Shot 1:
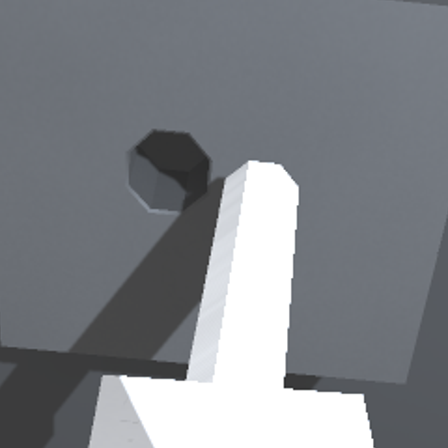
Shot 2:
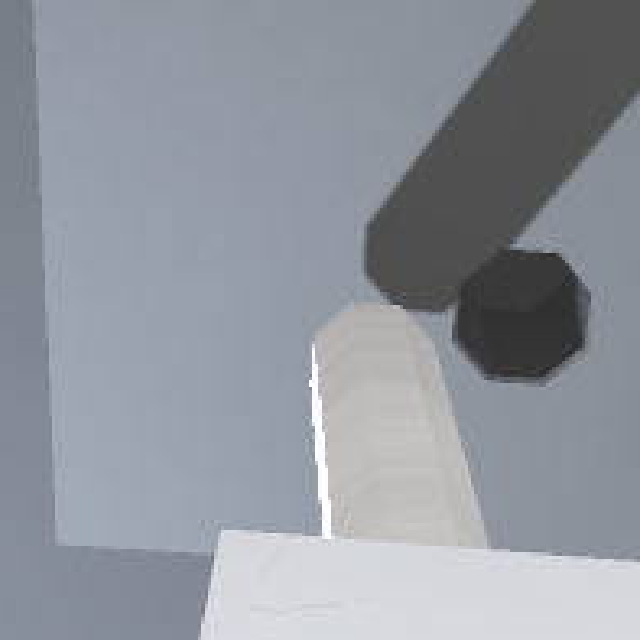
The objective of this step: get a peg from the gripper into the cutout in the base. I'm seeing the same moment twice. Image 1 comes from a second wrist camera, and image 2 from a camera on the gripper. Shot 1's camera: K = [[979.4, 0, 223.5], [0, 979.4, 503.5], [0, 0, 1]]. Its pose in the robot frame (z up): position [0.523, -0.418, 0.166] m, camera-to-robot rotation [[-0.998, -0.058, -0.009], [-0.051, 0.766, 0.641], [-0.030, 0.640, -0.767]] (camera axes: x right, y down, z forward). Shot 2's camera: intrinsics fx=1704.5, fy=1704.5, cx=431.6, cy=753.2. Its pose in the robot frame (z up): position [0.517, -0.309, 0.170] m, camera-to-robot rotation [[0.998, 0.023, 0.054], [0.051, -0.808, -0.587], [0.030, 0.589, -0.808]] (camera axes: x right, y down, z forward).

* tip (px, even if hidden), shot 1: (260, 195)
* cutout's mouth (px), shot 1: (168, 173)
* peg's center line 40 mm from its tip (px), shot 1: (237, 369)
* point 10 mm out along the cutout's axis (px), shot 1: (162, 202)
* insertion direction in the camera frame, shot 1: [0.03, -0.64, 0.77]
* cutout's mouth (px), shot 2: (523, 317)
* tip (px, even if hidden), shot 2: (371, 360)
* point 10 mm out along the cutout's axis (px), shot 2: (533, 364)
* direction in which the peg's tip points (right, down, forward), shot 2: [-0.09, -0.53, 0.84]
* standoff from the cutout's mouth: 8.0 mm
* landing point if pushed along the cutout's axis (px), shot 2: (371, 322)
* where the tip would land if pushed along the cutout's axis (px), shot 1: (260, 172)

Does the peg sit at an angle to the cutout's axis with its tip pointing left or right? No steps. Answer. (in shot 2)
left

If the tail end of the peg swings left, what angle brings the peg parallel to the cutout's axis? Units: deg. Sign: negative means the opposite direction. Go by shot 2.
+4

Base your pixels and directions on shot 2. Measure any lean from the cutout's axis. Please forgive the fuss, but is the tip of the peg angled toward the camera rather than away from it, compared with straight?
No

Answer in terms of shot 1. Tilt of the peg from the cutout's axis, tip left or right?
right
